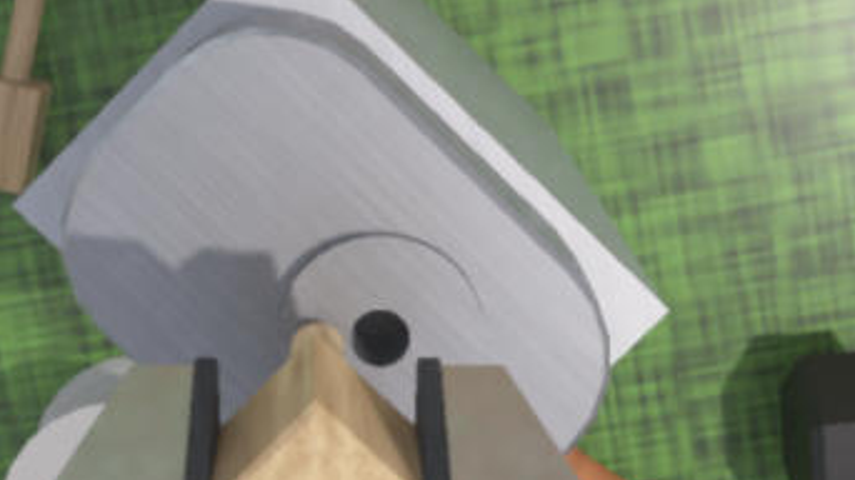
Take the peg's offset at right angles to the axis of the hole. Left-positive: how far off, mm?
5.1 mm
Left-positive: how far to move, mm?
-5.1 mm
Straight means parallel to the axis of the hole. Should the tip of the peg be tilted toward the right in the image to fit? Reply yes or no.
yes
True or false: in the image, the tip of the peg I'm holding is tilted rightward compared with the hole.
False
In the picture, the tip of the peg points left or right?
left
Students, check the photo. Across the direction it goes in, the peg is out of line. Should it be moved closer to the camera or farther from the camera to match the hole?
Closer
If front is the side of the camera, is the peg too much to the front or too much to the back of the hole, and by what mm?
Too much to the back, 0.8 mm.
